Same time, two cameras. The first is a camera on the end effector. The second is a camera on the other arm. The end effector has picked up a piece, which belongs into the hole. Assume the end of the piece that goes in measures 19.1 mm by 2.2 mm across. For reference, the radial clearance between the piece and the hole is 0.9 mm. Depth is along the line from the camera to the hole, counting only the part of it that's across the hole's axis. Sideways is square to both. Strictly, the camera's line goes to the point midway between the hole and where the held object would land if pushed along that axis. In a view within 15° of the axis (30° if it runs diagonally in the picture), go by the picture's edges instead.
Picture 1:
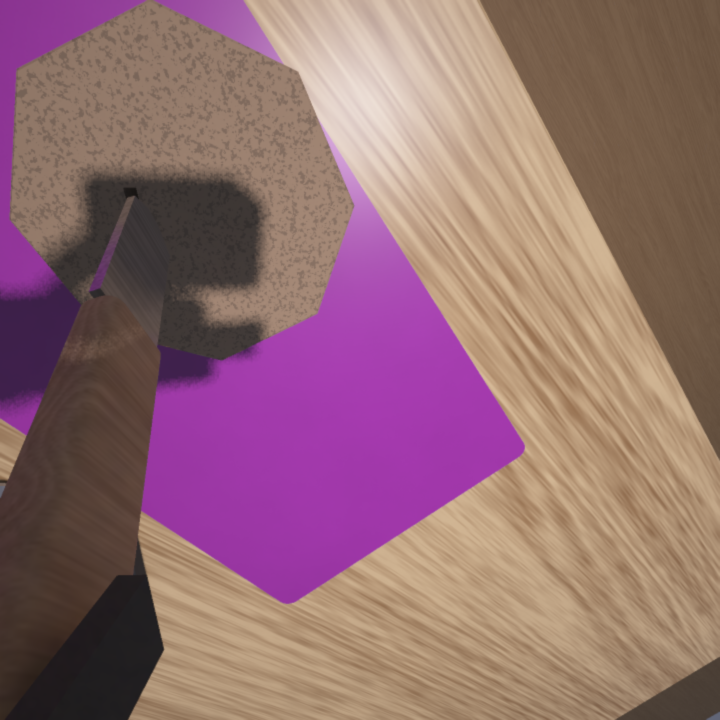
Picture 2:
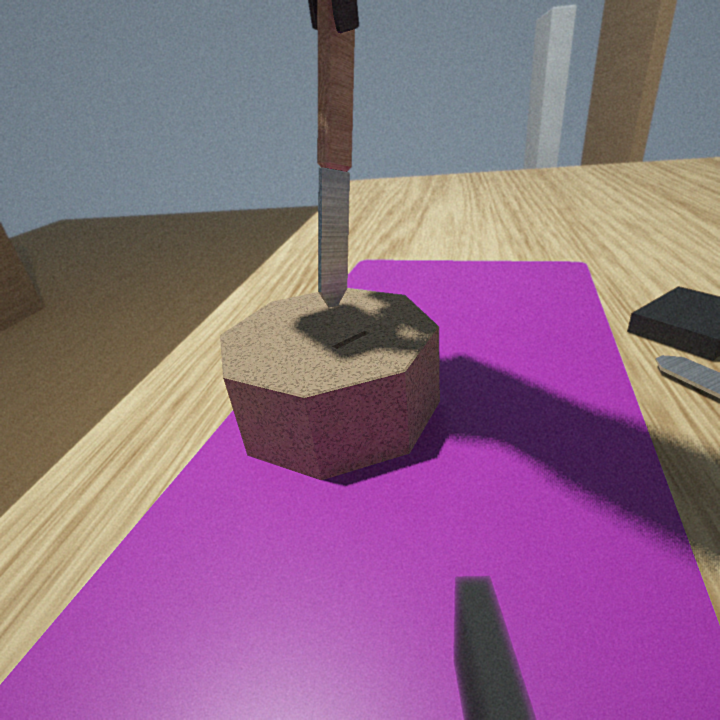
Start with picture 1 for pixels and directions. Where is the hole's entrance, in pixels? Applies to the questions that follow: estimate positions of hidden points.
(138, 220)
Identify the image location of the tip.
(152, 218)
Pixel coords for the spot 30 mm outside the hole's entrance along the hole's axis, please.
(104, 232)
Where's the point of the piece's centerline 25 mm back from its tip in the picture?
(143, 252)
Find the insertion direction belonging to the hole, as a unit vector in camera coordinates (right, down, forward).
[-0.18, -0.43, 0.88]
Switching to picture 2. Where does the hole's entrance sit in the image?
(351, 339)
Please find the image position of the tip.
(332, 306)
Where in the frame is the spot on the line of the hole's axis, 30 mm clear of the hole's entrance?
(344, 282)
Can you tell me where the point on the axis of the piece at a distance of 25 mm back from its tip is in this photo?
(333, 253)
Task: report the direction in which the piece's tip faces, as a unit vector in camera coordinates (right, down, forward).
[-0.04, 0.96, 0.29]
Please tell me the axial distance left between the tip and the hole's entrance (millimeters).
16
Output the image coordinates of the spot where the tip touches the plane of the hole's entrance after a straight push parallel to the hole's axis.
(337, 335)
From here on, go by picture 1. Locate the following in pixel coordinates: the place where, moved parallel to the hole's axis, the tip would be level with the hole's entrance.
(165, 213)
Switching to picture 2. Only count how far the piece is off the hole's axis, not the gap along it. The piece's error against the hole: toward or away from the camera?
Away
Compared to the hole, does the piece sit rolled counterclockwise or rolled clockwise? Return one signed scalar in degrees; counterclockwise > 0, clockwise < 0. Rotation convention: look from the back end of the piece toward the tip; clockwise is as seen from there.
13
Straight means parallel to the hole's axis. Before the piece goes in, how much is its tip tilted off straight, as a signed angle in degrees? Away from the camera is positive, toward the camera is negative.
-14°
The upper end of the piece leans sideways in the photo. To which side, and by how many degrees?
Right, 9°
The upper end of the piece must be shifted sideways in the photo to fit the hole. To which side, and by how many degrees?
Left, 9°
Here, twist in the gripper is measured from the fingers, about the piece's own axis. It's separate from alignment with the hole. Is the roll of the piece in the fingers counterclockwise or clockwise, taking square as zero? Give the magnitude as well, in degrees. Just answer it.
9° counterclockwise
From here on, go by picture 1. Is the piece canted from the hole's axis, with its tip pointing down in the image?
No
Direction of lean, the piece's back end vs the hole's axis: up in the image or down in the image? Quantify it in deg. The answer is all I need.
16° down
